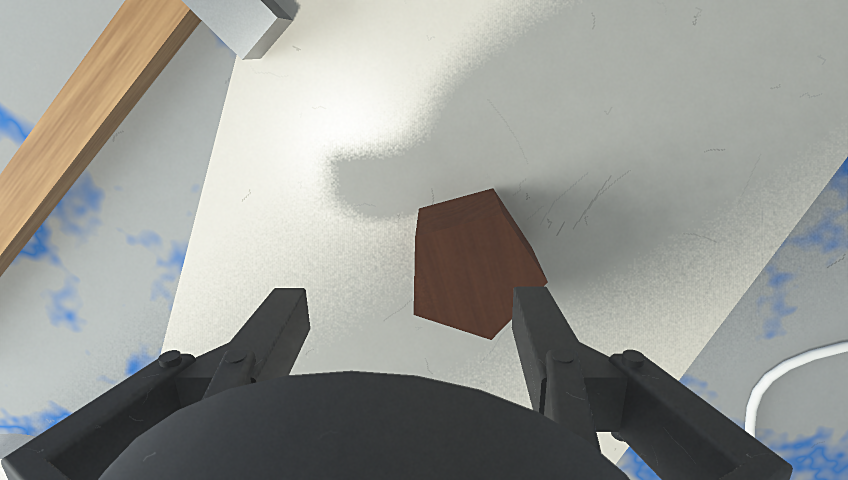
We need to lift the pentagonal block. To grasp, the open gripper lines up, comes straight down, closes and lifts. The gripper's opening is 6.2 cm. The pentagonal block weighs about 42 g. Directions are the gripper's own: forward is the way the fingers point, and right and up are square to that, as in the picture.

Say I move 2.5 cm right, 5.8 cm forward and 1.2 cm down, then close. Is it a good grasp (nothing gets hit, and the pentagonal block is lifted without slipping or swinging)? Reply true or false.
true
